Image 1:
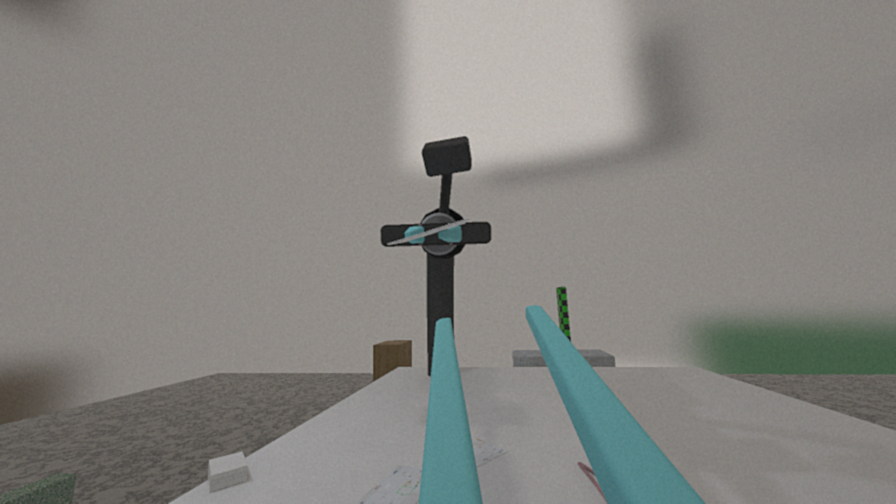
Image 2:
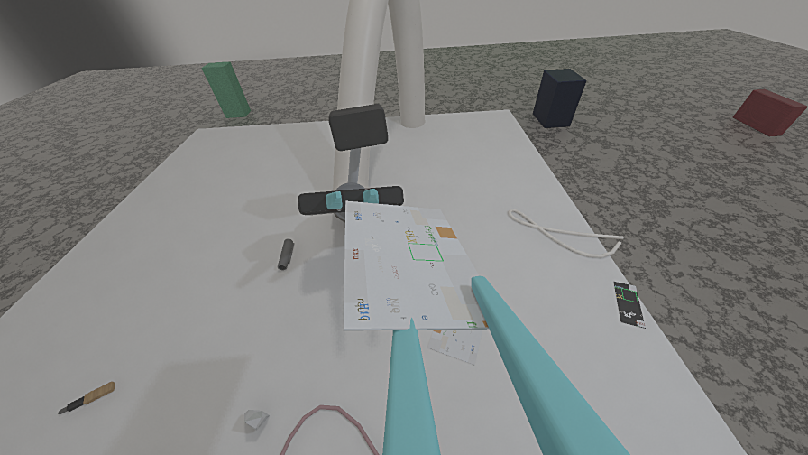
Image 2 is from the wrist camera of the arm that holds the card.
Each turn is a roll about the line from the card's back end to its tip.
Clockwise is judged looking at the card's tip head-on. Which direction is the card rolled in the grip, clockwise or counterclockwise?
counterclockwise
